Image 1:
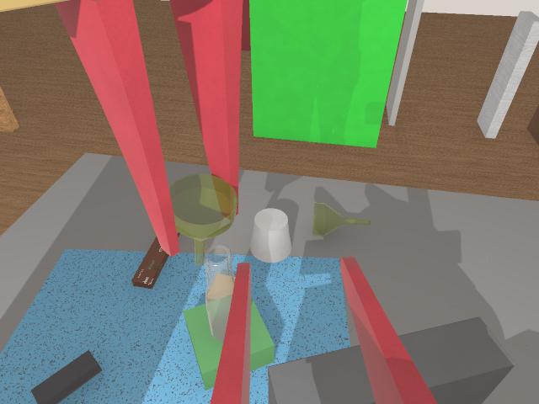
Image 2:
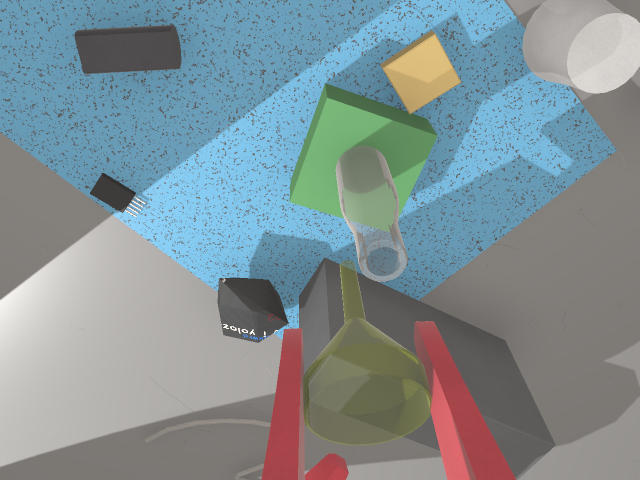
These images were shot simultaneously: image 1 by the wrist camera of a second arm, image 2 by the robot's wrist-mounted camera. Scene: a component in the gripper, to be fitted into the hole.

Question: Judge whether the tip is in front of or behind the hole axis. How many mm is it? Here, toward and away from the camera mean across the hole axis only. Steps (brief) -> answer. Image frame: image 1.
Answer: Image 1: tip at (199, 262), hole at (217, 255)
Image 2: tip at (347, 265), hole at (383, 261)
Let g be the gap along the axis, d the offset away from image 1's camera, and s the offset to the right in image 1
s ≈ -11.8 mm
In image 1 it looks -3.2 mm out along the axis: 0.67 g + 0.74 d + 0.03 s = -3.2
In image 2 it looks -1.6 mm out along the axis: 0.55 g - 0.6 d + 0.58 s = -1.6
Solving: g = 2.7 mm, d = -6.3 mm
Answer: In front, 6.3 mm

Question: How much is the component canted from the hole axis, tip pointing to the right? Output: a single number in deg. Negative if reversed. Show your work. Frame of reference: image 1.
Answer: Tip at (199, 262)
50 mm back along its center line: (201, 210)
If it were straight, that would be at (188, 201)
The difference has a component of 11.7 px to the right
At about 1.91 px/mm, that's 11.7 / 1.91 = 6.1 mm
Its back end leans asin(6.1 / 50) = 7° that way, so its tip points to the left
Answer: -7

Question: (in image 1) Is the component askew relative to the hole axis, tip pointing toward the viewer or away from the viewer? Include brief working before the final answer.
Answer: Tip at (199, 262)
50 mm back along its center line: (201, 210)
If it were straight, that would be at (188, 201)
The difference has a component of 9.1 px toward the viewer
At about 1.2 px/mm, that's 9.1 / 1.2 = 7.6 mm
Its back end leans asin(7.6 / 50) = 9° that way, so its tip points away from the viewer
Answer: Away

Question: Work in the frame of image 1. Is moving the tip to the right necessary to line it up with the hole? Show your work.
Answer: Tip at (199, 262), hole at (217, 255)
Gap along the axis ≈ 2.6 mm
Pushed straight in, it lands at (200, 265)
Its miss has a component of 18.9 px to the left
Scale that way ≈ 1.6 px/mm
Offset = 18.9 / 1.6 = 11.8 mm
Answer: Yes
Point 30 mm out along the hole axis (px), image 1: (213, 221)
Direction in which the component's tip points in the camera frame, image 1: [-0.15, 0.67, 0.72]
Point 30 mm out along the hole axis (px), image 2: (395, 312)
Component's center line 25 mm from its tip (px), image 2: (354, 318)
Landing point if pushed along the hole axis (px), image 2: (346, 261)
